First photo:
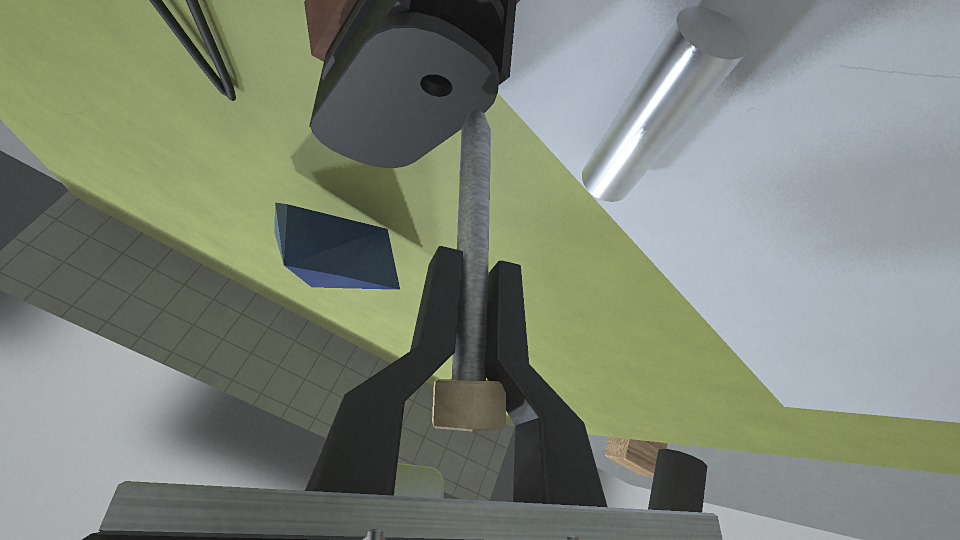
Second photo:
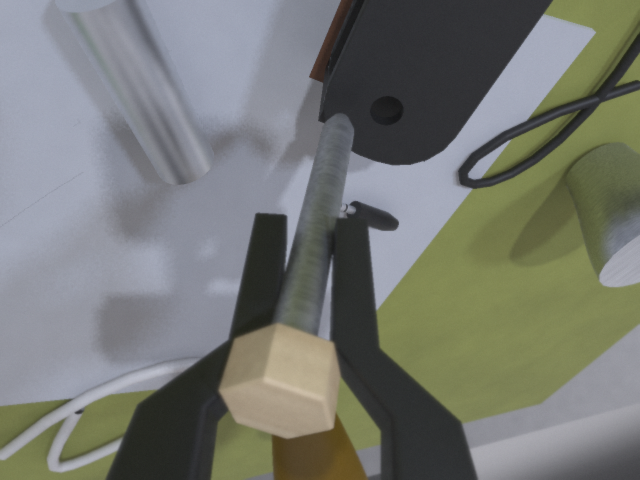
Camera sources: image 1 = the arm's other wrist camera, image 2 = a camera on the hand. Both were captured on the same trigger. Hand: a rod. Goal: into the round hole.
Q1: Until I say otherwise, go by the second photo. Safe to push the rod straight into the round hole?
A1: Not yet. Tilt the rod's rear end 4.3° right, pivoting on its tip. Shift the rod 11.9 mm right. Then guide it straight in.
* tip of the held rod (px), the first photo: [476, 115]
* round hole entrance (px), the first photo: [436, 85]
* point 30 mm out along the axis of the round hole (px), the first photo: [421, 187]
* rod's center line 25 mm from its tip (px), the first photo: [474, 200]
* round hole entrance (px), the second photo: [386, 111]
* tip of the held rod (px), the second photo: [340, 120]
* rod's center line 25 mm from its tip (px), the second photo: [327, 181]
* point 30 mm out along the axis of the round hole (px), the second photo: [389, 183]
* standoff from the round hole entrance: 5.7 mm
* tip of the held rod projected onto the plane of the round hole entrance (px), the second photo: [341, 109]
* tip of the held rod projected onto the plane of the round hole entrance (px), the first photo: [478, 97]
